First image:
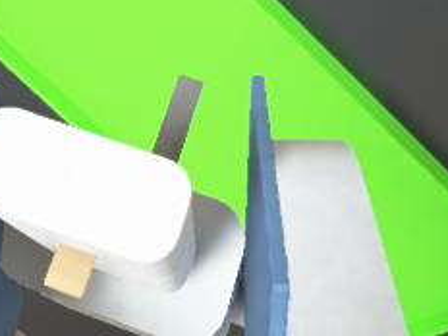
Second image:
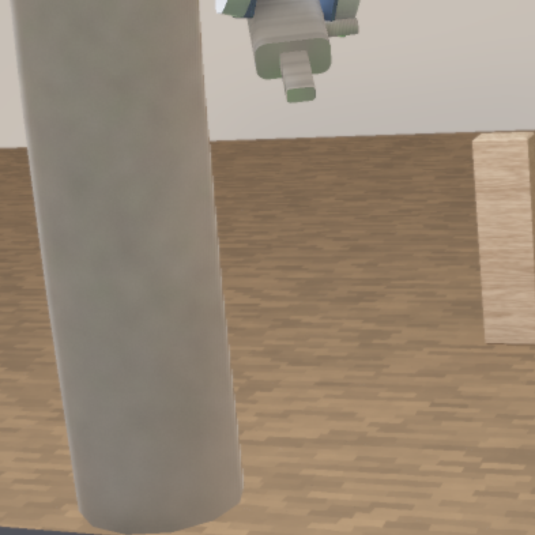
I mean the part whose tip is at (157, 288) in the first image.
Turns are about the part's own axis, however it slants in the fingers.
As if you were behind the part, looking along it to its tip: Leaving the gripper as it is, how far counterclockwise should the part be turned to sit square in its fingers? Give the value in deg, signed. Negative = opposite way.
19
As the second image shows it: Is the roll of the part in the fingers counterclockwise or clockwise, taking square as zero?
counterclockwise
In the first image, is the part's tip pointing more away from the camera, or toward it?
away
